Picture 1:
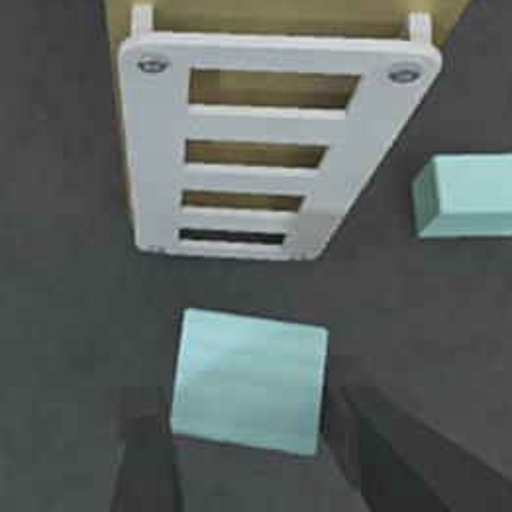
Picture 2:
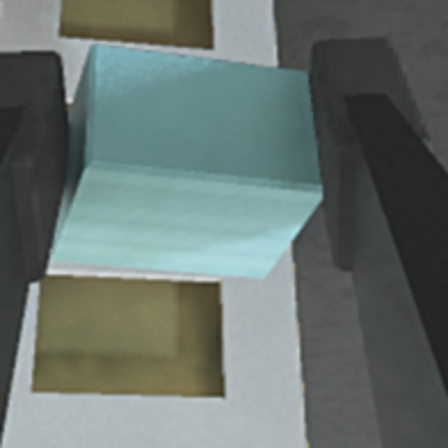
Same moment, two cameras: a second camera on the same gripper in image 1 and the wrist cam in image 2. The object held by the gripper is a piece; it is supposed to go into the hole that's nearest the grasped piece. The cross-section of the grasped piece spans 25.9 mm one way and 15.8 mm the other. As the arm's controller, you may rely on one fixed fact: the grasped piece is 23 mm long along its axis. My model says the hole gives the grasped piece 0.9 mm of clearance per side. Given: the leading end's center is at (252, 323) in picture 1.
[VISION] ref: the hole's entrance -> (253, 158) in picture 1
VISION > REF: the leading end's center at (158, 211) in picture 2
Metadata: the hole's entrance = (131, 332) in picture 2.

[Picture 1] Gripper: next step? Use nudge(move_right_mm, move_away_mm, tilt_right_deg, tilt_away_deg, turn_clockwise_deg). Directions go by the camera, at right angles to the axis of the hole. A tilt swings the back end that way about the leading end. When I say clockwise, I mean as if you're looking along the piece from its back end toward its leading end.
nudge(-0.5, -4.5, 5, -3, 0)
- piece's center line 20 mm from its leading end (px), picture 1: (239, 429)
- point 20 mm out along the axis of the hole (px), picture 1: (251, 256)
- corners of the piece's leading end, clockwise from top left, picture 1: (189, 308), (323, 328), (311, 337), (187, 318)
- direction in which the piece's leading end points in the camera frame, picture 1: [0.16, -0.96, 0.23]
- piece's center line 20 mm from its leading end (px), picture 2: (201, 126)
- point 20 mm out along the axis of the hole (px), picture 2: (151, 282)
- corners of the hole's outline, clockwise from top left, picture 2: (40, 269), (222, 277), (226, 398), (30, 392)
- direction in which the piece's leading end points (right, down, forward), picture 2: [-0.27, 0.64, 0.72]
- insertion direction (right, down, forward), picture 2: [-0.19, 0.60, 0.78]
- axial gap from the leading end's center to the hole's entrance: 32.1 mm
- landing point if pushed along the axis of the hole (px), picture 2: (125, 301)
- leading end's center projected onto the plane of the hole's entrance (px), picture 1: (256, 166)
